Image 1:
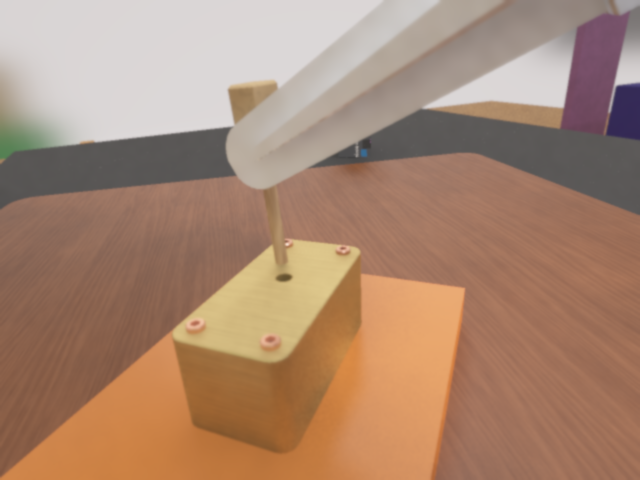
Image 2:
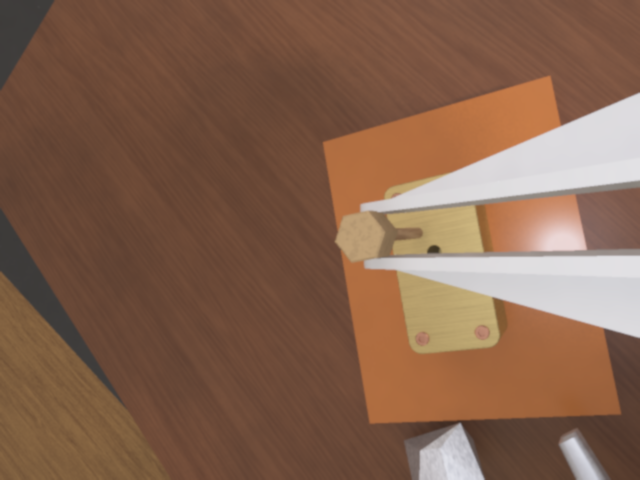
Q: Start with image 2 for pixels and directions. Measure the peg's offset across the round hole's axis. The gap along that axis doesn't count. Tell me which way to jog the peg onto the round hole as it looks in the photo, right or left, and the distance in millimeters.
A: Right, 5.9 millimeters
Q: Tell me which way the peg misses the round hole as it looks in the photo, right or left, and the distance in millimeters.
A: Left, 5.9 millimeters
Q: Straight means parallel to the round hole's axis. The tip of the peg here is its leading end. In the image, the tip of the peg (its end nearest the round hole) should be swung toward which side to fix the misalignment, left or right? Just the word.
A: left
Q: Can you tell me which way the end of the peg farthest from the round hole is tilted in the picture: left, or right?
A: Left
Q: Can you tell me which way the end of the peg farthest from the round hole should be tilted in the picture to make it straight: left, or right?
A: Right
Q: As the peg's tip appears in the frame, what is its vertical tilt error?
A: Tip tilted up
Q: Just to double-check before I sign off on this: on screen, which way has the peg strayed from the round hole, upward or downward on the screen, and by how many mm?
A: Upward, 6.9 mm
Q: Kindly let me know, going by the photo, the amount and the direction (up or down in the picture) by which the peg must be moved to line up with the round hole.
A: Down, 6.9 mm
